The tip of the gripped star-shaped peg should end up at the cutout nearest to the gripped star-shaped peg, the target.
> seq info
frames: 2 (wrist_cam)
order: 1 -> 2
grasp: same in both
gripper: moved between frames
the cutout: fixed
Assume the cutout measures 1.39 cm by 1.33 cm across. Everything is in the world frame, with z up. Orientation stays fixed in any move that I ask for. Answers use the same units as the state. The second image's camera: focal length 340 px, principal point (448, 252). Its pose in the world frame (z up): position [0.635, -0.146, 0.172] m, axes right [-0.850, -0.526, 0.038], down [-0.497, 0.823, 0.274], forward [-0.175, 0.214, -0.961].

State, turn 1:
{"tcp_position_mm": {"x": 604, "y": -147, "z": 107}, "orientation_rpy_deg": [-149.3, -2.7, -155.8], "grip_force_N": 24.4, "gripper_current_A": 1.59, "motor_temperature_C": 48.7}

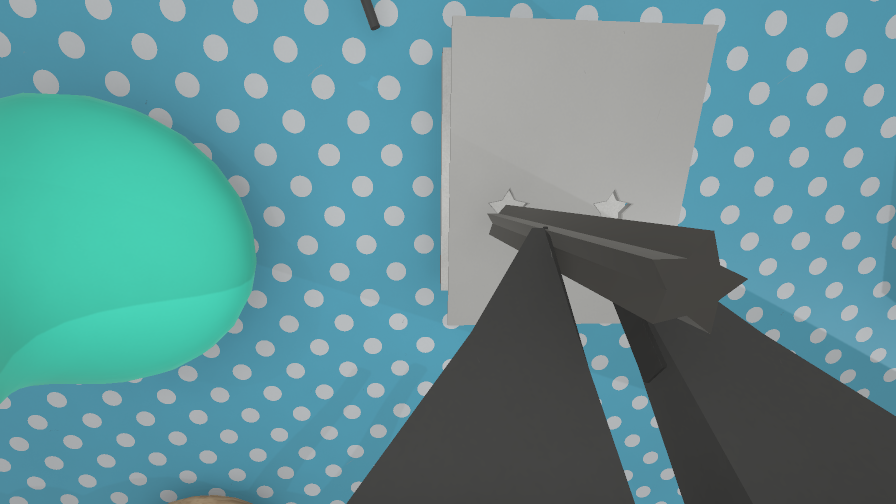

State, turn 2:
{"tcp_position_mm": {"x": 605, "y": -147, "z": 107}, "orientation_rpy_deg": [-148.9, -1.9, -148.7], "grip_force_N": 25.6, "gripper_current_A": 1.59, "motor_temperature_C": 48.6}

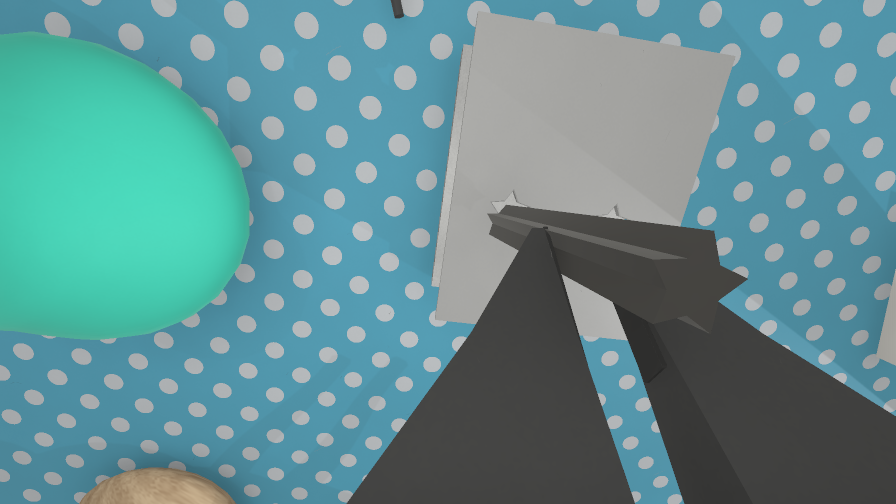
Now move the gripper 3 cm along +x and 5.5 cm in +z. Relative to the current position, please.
{"x": 30, "y": 0, "z": 55}

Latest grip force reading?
25.6 N
